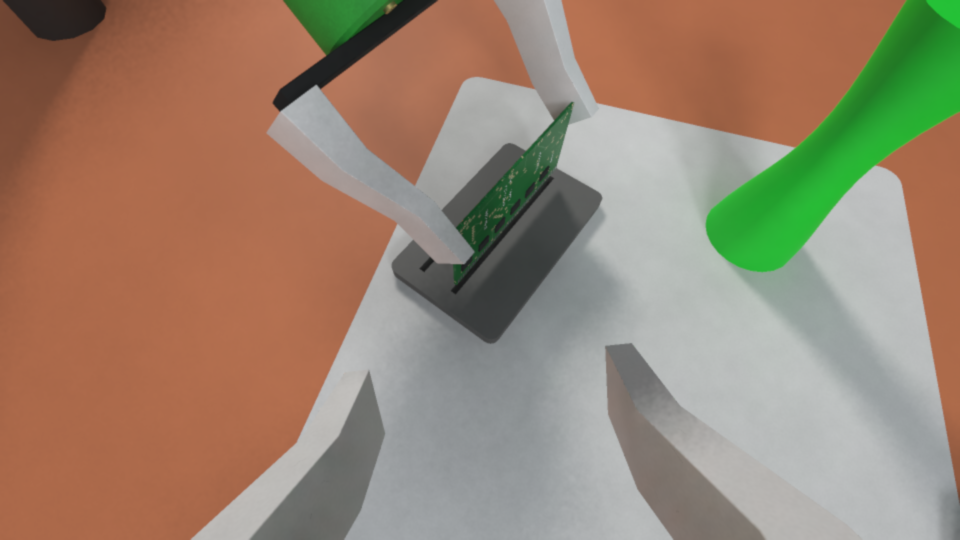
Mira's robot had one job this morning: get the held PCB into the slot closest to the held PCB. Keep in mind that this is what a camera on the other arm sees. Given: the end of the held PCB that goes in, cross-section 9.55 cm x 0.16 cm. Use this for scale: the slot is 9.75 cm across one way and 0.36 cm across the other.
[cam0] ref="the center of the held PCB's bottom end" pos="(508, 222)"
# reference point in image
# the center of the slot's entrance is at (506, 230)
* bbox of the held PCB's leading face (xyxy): [456, 170, 553, 281]
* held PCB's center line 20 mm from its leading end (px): (512, 200)
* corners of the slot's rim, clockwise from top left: (548, 175), (553, 178), (456, 293), (451, 289)
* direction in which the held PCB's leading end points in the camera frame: [-0.01, 0.46, 0.89]
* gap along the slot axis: 8.8 mm
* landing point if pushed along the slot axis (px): (507, 230)
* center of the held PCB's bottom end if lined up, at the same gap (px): (507, 222)

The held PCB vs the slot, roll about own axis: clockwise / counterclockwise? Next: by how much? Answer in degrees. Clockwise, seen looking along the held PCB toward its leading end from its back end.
0°
